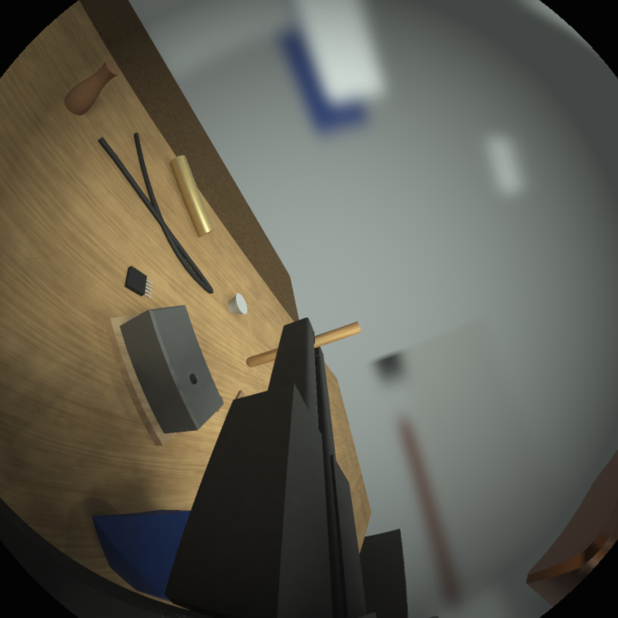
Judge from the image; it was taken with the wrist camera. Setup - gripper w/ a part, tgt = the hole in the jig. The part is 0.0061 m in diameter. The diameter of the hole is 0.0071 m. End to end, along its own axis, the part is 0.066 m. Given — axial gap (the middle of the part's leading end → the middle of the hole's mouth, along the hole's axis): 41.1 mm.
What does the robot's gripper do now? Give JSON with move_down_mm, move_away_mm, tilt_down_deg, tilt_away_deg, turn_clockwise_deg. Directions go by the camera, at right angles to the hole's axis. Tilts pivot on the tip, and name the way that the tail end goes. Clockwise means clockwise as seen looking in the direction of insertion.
{"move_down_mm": 0.1, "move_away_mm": 0.0, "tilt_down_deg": 0, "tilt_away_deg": 0, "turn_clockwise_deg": 0}
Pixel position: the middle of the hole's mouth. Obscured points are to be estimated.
[193, 378]
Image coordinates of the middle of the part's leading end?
[246, 363]
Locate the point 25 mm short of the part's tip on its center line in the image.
[286, 351]
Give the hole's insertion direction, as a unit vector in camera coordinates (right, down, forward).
[-0.93, 0.33, 0.14]
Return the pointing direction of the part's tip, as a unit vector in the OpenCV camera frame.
[-0.93, 0.33, 0.14]
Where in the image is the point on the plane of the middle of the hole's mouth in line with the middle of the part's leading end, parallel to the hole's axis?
[193, 378]
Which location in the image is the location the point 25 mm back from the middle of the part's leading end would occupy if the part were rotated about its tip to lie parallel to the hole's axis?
[286, 351]
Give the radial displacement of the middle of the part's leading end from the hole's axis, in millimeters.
0.1
